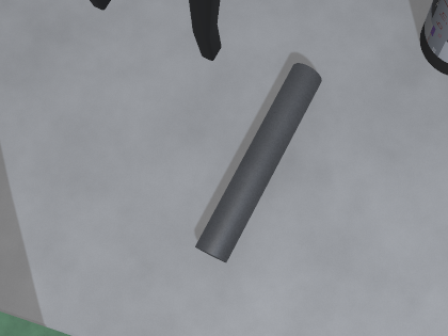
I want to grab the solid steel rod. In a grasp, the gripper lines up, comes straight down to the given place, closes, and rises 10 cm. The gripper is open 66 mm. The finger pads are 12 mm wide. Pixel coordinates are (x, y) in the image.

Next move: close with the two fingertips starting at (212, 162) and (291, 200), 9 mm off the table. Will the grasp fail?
No.
